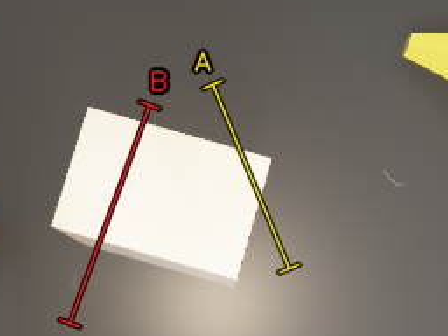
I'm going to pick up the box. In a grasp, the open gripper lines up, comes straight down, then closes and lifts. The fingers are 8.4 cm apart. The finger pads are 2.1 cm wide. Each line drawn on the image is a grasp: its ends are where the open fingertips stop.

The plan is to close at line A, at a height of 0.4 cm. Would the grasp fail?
Yes
